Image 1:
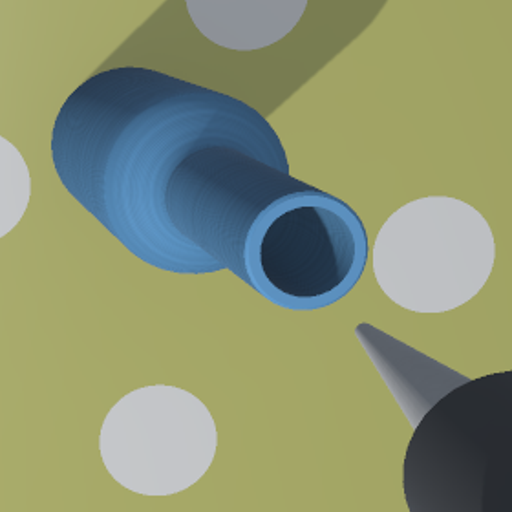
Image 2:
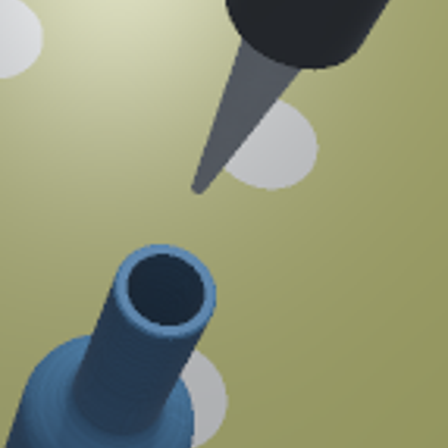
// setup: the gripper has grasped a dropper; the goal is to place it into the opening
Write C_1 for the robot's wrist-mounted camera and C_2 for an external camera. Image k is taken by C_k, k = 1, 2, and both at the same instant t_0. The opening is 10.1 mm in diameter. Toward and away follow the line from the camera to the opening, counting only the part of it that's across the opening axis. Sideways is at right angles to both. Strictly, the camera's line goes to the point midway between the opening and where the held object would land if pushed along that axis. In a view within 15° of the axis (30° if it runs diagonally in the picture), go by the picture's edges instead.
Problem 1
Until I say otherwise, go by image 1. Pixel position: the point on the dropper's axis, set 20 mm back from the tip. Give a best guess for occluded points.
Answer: (438, 401)

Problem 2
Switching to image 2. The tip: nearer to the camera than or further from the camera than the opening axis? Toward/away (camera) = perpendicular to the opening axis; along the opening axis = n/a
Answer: further

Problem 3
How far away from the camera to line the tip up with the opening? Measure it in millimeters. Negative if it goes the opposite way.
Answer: -3.2

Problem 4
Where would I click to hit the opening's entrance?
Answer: (165, 289)

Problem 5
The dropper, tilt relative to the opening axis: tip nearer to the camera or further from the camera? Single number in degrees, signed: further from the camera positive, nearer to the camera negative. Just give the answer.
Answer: -5

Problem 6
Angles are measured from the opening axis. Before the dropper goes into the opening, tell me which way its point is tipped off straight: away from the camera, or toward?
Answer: Toward

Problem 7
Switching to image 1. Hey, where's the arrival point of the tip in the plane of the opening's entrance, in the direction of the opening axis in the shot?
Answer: (288, 279)

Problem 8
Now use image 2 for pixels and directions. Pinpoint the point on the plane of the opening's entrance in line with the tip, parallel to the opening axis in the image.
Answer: (164, 264)

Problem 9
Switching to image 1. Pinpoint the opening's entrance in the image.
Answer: (307, 251)

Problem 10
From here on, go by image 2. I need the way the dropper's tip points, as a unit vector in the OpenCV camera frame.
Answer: [-0.15, 0.52, 0.84]

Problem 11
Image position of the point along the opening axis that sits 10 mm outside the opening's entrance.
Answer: (181, 255)

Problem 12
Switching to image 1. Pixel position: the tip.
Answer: (364, 331)

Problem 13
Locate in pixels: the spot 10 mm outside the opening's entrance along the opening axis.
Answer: (342, 273)

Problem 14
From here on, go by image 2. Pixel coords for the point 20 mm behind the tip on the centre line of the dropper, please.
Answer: (249, 93)

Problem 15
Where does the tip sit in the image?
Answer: (198, 188)
